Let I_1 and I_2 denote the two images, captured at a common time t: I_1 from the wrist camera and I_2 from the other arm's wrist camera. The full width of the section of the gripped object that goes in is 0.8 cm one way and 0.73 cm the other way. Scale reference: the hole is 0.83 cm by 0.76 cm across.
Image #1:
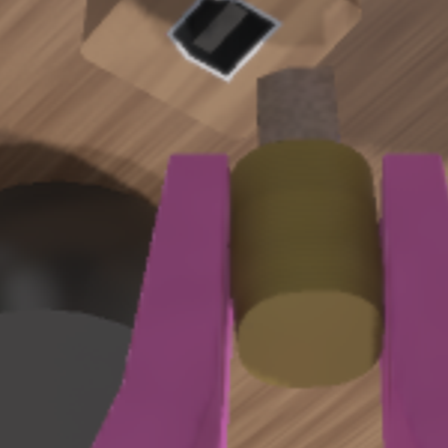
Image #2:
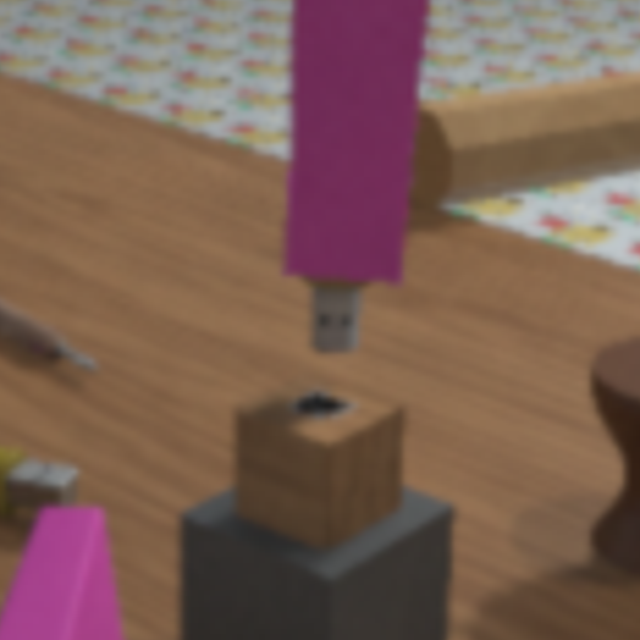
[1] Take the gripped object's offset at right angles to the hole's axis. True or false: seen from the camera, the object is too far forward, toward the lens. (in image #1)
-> False
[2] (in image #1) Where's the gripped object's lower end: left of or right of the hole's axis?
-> right
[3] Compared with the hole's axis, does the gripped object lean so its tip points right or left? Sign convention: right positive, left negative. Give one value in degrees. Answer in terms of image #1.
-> -1
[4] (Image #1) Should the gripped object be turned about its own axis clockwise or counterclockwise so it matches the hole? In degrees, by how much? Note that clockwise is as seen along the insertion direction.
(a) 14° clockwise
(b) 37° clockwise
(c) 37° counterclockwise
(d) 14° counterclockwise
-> b
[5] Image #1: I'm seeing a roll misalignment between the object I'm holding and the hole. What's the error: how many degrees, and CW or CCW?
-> 37° CCW
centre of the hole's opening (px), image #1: (220, 32)
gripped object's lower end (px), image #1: (294, 97)
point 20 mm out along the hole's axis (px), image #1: (218, 173)
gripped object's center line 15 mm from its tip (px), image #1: (302, 210)
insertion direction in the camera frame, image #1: [-0.04, -0.53, 0.85]
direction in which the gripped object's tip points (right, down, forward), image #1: [-0.06, -0.54, 0.84]
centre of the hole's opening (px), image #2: (320, 405)
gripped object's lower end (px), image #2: (334, 345)
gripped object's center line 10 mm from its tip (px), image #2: (336, 288)
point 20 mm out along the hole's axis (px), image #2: (323, 292)
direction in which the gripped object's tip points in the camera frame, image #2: [-0.06, 0.96, 0.27]
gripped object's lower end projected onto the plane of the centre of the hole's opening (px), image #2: (333, 388)
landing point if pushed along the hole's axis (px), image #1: (292, 45)
